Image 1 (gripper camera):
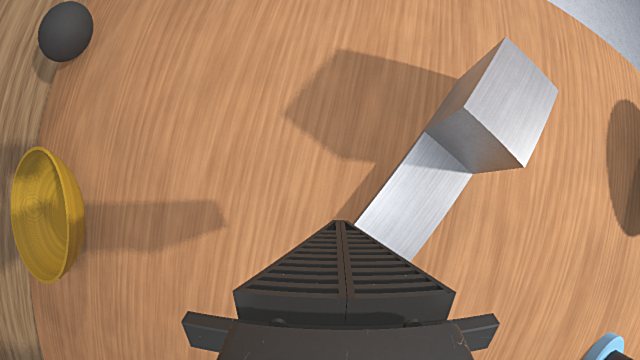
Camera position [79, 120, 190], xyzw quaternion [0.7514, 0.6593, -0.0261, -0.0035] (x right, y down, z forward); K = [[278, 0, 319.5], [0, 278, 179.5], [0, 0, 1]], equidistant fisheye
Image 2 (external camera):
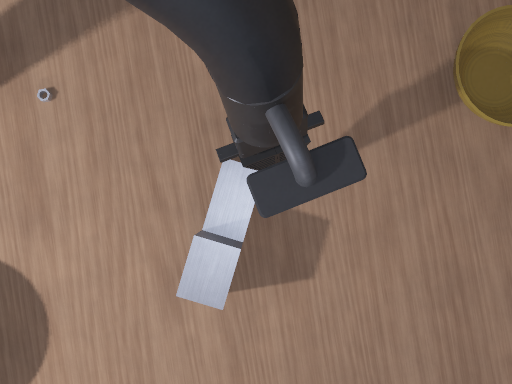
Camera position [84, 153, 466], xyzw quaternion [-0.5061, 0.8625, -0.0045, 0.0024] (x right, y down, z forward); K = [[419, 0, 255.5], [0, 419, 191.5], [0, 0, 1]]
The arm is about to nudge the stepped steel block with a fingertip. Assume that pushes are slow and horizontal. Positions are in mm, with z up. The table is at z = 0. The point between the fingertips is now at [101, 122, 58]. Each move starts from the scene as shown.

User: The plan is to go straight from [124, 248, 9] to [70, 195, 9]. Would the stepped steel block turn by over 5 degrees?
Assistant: Yes.

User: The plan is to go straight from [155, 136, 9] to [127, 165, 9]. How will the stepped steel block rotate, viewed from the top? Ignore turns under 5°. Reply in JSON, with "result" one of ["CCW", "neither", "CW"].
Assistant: {"result": "neither"}

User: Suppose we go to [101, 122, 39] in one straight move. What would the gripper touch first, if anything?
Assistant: Nothing

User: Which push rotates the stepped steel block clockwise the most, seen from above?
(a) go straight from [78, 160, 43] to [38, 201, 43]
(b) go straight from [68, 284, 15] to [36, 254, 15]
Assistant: (a)

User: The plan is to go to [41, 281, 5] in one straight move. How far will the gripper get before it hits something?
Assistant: About 85 mm

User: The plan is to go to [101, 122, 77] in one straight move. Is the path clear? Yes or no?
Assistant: Yes
